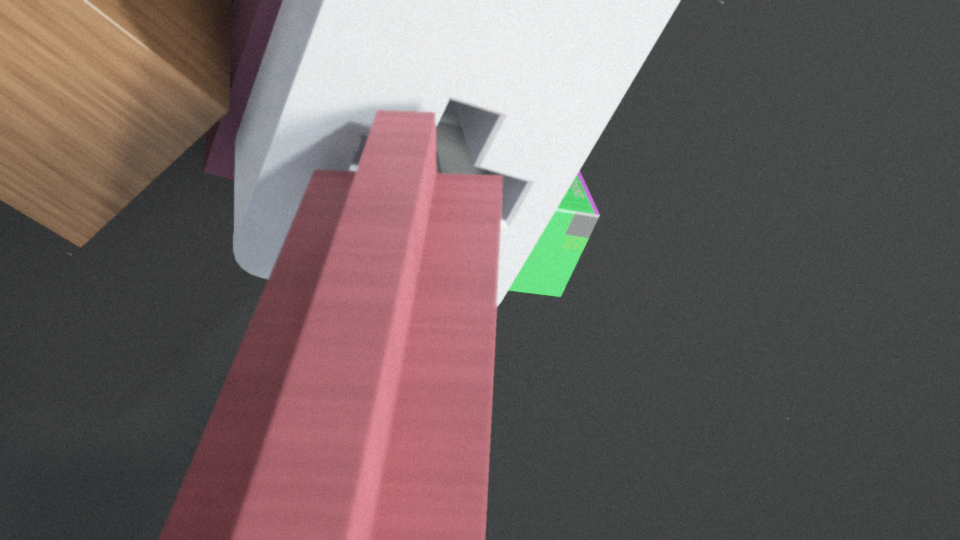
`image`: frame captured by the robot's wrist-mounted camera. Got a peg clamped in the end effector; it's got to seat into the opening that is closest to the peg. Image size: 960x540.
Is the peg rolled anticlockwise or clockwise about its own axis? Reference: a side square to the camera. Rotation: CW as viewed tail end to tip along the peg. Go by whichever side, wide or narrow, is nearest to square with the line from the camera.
Anticlockwise

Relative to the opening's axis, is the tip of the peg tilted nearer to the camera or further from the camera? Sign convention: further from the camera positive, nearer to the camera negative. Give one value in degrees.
+10

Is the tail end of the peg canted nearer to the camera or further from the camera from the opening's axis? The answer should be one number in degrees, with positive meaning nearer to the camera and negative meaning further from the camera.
+10

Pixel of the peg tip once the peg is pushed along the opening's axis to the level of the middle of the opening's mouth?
(404, 176)

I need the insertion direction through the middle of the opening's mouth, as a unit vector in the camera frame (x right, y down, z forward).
[-0.18, -0.65, 0.74]

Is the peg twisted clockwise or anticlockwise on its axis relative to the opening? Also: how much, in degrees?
24° anticlockwise

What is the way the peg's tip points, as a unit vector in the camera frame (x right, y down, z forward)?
[0.04, -0.54, 0.84]

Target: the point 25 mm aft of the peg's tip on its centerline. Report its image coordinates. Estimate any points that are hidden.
(395, 259)

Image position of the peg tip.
(408, 197)

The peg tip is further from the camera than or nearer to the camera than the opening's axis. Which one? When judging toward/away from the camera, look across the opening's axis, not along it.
Nearer

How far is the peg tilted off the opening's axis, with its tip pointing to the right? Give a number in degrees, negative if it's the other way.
+11

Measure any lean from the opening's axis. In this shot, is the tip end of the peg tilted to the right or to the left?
It's tilted to the right.

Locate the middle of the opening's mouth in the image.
(439, 183)

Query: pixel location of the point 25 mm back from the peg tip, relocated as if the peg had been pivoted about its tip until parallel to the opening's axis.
(425, 273)
